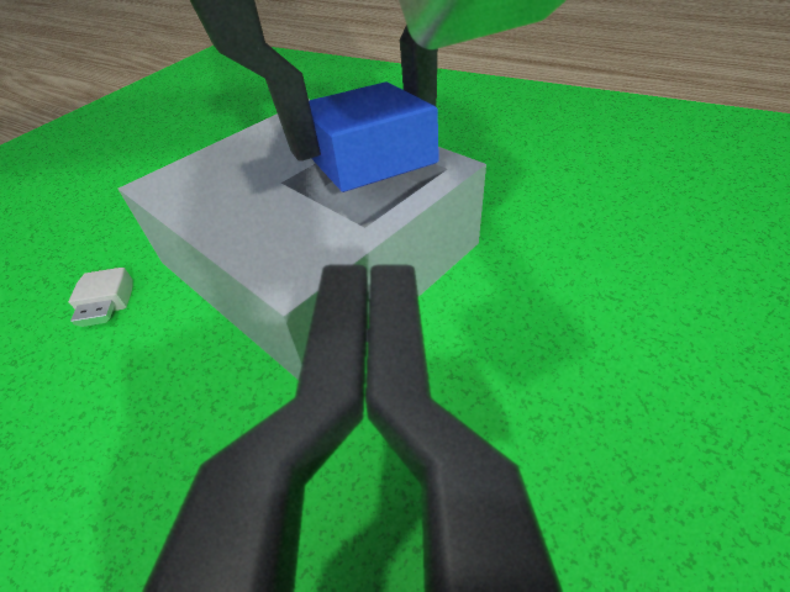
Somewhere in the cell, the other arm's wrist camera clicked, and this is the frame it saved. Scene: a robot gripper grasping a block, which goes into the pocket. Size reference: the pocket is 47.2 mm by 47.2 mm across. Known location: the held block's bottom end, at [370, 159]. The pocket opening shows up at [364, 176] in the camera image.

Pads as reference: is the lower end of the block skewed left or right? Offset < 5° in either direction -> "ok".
ok
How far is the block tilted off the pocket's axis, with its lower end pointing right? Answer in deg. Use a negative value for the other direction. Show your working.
Lower end at [370, 159]
20 mm back along its center line: [363, 108]
If it were straight, that would be at [364, 110]
The difference has a component of 1.0 px left
At about 2.72 px/mm, that's 1.0 / 2.72 = 0.4 mm
Its tail end leans asin(0.4 / 20) = 1° that way, so its lower end points right
So: 1
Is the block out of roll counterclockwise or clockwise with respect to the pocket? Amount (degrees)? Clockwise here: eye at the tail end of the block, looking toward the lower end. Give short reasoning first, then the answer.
Across its lower end, its midline runs from [325, 172] to [412, 147]
Matched to the pocket, that would run from [334, 178] to [401, 142]
So it's rolled about 21° clockwise
So: clockwise, 21°
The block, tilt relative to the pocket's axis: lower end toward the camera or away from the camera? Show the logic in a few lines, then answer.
If it were straight, the block would be seen about 61° from end-on
It's seen about 66° from end-on
Its tail end leans 66 - 61 = 5° away from the camera, so its lower end points toward the camera
So: toward
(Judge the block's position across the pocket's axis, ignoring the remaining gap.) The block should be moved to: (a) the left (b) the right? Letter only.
a
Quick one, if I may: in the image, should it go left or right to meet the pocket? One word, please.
left
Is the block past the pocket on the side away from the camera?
Yes
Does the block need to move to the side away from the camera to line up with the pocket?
No
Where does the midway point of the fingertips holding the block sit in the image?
[365, 133]
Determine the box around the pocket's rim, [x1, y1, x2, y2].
[280, 136, 448, 228]
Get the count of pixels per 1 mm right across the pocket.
2.5
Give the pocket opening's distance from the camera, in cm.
18.3 cm
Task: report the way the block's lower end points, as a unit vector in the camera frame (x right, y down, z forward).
[0.09, 0.75, 0.66]
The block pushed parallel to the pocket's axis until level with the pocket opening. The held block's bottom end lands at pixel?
[371, 168]
